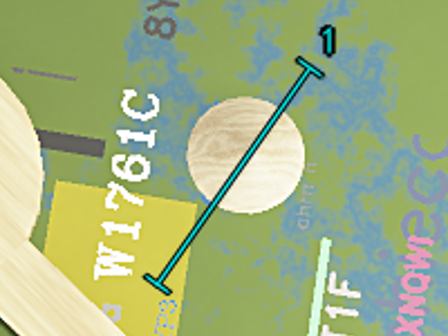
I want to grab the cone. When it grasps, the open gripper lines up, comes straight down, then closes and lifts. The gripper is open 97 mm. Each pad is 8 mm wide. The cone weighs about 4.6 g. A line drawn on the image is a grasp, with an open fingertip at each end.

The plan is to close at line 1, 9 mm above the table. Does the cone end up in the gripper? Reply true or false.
false
